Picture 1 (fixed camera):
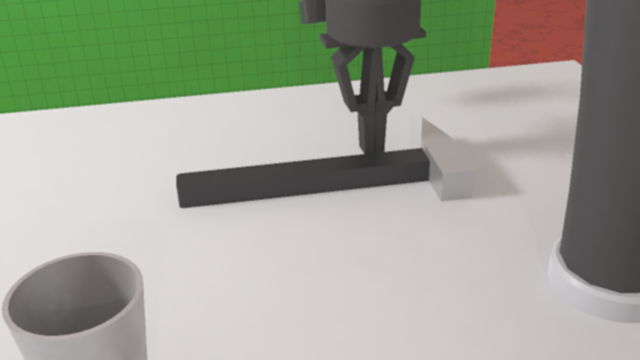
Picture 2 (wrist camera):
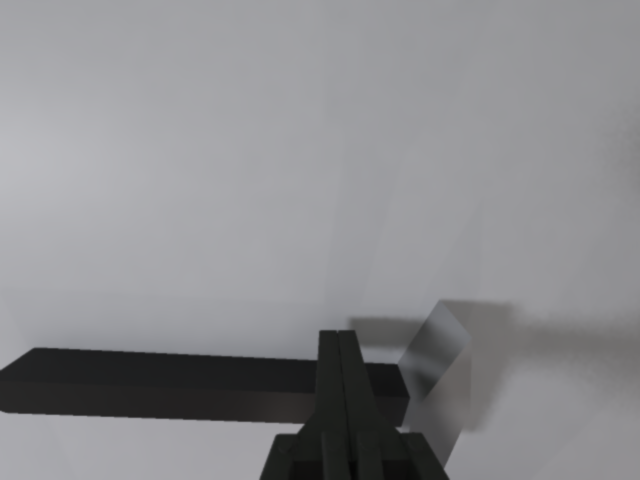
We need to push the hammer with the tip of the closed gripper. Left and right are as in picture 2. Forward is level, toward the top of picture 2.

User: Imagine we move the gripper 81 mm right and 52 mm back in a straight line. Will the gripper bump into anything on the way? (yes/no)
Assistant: yes
